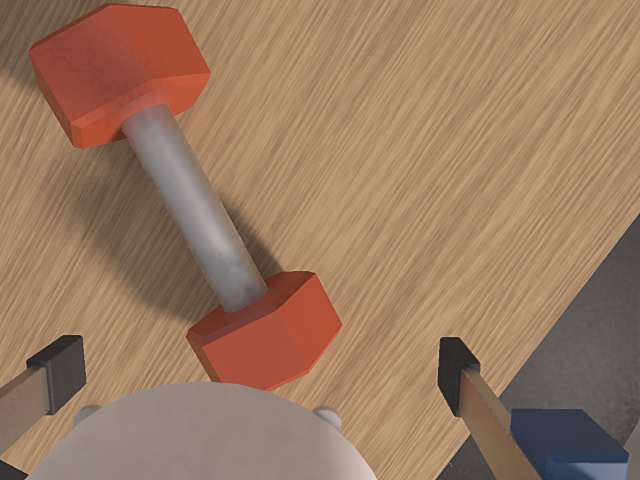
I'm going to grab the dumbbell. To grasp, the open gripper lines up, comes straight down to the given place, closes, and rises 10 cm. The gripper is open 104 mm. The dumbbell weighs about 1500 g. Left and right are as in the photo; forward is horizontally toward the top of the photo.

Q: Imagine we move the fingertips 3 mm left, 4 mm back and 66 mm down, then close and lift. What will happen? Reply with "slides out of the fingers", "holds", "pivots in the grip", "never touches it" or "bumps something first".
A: slides out of the fingers

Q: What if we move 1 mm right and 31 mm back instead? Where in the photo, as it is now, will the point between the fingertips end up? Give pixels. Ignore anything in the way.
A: (269, 456)

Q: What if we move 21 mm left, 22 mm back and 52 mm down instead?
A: (228, 356)

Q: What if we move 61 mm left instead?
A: (53, 361)

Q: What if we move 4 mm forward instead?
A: (262, 347)
